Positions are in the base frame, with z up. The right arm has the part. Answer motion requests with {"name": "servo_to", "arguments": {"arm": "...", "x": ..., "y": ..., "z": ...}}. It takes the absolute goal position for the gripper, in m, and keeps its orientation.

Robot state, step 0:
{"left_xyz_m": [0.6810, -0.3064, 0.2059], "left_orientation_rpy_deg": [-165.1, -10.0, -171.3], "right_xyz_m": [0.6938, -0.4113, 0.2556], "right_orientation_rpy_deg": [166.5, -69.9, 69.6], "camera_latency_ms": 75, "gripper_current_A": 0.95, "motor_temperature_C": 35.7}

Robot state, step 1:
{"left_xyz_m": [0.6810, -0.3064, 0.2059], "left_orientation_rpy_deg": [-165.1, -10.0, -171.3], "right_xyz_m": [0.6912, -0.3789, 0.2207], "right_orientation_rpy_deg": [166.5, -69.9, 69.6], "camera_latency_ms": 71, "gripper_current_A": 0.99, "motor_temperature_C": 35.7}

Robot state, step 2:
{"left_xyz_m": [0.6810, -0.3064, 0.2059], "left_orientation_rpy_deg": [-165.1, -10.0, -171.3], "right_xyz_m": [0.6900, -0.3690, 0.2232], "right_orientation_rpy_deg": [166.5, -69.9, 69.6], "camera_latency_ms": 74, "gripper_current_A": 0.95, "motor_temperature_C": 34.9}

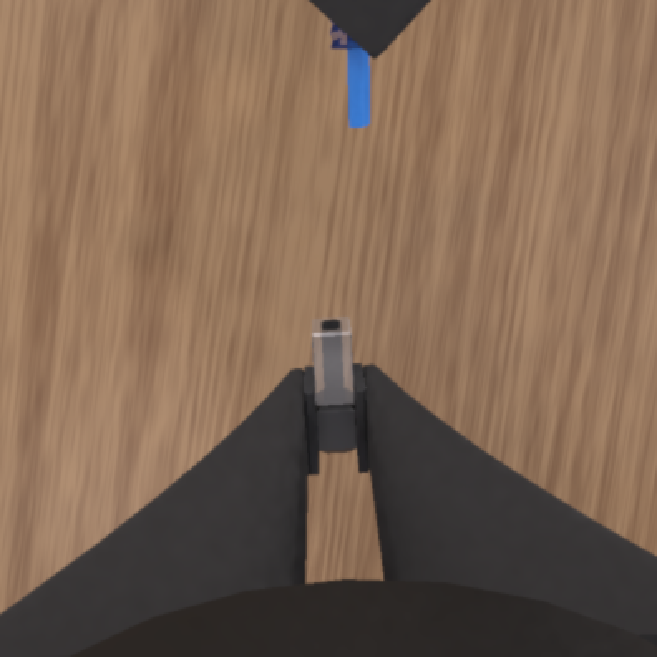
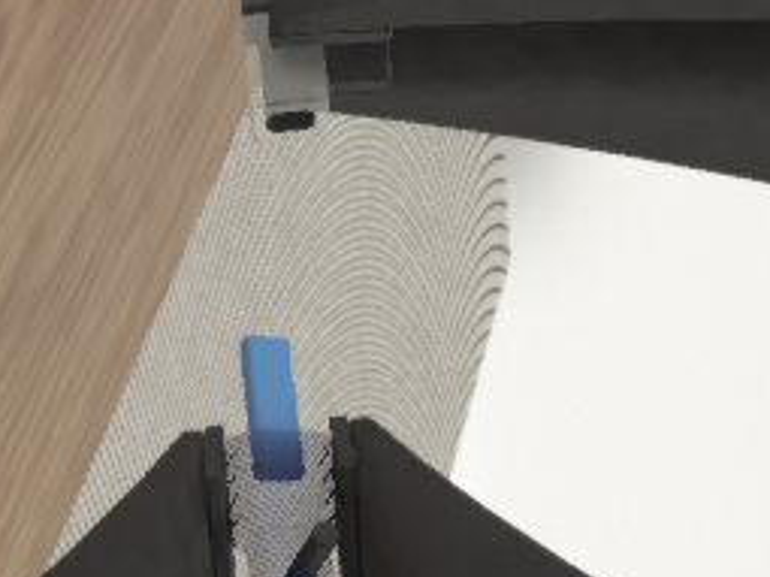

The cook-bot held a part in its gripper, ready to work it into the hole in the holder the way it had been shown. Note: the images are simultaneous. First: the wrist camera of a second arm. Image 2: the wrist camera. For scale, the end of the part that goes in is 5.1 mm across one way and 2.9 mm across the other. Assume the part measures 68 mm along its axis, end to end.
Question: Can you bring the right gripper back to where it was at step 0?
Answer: {"name": "servo_to", "arguments": {"arm": "right", "x": 0.6938, "y": -0.4113, "z": 0.2556}}
